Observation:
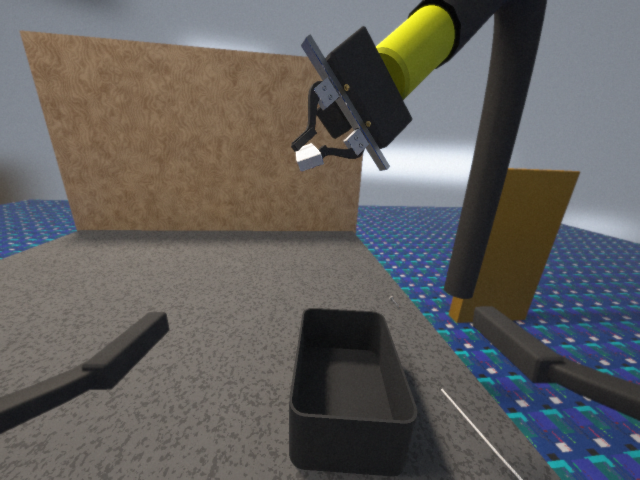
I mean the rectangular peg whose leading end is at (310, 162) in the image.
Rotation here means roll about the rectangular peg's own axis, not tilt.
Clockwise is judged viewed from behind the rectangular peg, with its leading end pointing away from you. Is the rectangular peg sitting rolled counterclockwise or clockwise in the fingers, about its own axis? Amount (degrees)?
20° counterclockwise

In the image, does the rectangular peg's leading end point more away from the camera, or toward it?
Toward

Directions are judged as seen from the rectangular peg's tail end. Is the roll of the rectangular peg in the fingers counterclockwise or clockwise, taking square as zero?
Counterclockwise

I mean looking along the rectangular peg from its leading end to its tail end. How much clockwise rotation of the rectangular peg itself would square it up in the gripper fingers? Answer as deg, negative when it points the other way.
-20

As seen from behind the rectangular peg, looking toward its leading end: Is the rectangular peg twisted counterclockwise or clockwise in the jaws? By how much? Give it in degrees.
20° counterclockwise
